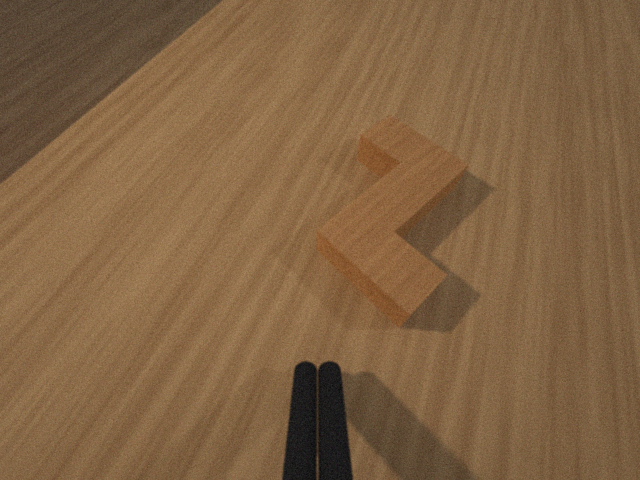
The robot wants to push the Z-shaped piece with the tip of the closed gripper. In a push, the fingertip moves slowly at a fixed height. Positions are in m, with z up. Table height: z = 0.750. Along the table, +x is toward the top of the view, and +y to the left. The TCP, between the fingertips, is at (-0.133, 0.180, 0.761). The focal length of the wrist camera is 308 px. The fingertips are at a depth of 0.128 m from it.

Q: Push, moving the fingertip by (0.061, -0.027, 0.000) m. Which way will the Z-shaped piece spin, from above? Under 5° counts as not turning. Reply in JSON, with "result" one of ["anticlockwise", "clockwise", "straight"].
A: {"result": "straight"}
